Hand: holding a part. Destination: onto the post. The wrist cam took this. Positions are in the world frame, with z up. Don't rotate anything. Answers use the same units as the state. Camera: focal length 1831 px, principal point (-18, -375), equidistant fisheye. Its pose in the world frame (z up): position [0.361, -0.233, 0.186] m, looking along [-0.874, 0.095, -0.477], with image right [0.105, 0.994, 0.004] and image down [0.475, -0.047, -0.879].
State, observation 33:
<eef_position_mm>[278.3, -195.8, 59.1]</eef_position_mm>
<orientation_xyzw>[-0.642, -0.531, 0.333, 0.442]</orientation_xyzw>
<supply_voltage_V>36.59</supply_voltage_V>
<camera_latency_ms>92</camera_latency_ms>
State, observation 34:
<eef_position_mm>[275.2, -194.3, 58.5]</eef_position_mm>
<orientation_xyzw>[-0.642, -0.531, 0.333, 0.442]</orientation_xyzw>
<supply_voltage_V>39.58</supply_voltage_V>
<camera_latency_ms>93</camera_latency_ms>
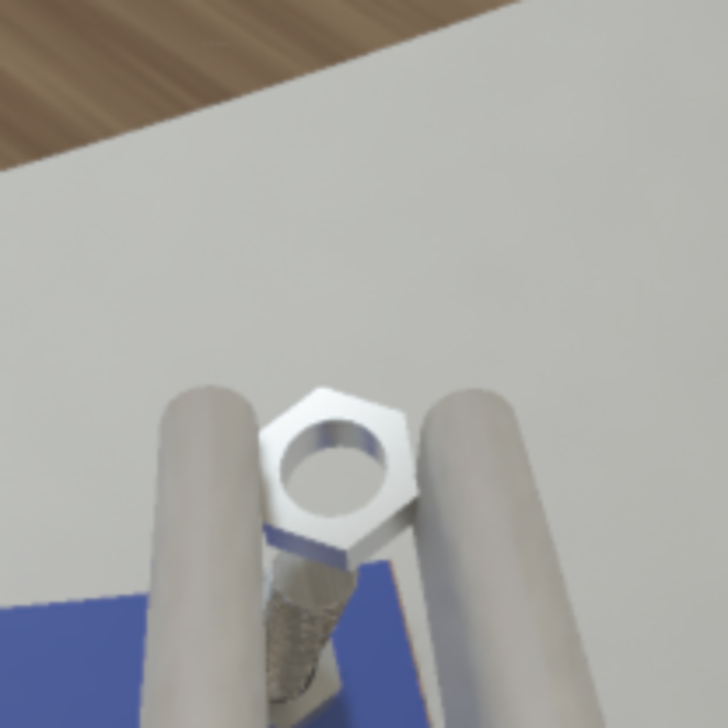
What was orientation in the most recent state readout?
[-0.642, -0.531, 0.333, 0.442]
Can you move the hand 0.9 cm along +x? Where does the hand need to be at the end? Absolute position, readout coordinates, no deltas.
[284.2, -194.3, 58.5]
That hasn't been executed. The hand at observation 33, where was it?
[278.3, -195.8, 59.1]
